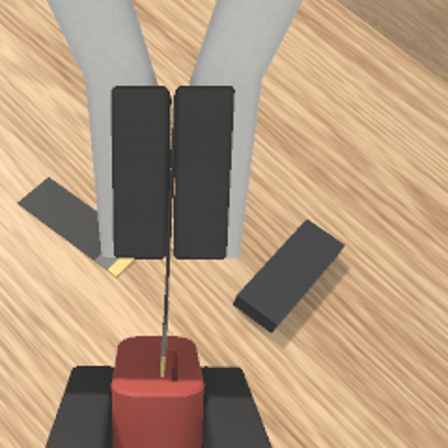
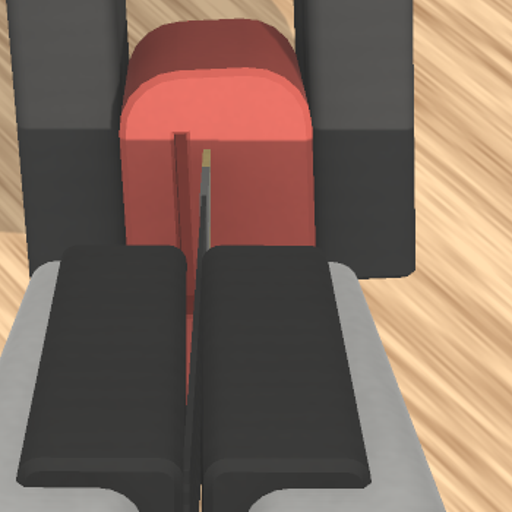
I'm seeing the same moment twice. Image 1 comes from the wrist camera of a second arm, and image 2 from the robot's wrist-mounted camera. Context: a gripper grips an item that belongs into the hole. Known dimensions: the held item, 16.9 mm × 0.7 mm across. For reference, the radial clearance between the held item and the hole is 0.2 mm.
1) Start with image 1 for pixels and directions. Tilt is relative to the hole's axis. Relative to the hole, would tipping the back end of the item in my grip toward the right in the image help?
No

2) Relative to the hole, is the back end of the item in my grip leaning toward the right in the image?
Yes

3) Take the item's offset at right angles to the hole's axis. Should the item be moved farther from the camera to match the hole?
No

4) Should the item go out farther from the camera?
No

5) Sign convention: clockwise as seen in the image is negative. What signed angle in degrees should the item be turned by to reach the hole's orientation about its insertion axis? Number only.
3.0

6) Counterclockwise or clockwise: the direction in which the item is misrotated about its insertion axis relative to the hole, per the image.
clockwise

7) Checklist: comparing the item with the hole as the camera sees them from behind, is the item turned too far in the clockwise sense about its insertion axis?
Yes

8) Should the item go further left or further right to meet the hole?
right
